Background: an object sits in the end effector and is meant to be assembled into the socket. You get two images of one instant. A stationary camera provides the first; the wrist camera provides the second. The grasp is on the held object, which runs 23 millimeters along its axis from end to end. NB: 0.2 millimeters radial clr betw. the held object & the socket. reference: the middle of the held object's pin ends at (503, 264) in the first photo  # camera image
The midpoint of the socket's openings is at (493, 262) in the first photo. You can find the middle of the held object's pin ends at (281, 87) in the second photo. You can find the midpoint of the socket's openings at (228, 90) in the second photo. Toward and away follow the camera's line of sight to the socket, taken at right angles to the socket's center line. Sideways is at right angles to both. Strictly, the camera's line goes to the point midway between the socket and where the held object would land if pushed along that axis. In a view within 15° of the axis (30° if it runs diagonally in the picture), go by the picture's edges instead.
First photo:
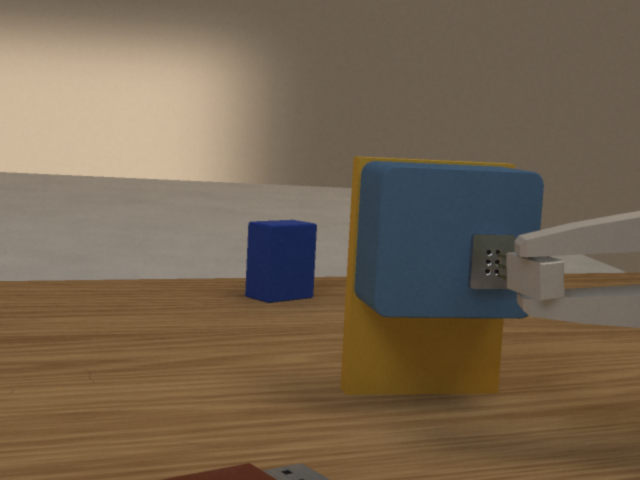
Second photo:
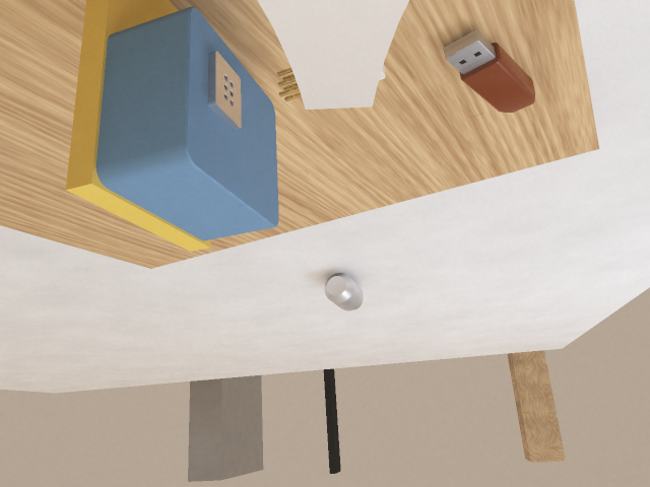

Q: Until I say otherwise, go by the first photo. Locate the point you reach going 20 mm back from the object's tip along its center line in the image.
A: (545, 278)
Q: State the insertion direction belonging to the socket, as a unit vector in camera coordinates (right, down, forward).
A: [-0.21, -0.13, 0.97]
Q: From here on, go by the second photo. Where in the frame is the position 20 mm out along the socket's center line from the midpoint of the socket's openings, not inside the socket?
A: (310, 67)
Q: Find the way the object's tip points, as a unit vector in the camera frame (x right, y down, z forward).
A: [-0.90, 0.19, 0.38]
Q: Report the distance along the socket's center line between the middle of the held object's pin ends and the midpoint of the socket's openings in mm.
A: 12.2 mm
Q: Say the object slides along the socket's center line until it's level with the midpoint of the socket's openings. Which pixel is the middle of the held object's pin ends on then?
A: (233, 100)
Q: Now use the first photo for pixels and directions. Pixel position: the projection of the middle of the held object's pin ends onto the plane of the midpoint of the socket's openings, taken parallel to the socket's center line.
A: (485, 257)
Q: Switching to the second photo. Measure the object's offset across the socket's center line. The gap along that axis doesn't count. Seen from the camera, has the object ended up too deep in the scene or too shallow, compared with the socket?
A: Too deep
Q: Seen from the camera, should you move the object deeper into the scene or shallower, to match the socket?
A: Shallower
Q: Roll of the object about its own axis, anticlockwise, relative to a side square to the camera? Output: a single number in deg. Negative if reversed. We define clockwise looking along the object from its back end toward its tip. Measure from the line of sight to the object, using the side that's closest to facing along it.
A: -33.4
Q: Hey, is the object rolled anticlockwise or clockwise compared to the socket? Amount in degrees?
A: anticlockwise, 5.9°
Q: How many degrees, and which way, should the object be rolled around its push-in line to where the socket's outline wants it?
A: 5.9° clockwise.
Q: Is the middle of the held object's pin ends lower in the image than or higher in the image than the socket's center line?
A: lower
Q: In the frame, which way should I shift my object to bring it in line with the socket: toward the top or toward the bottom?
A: top
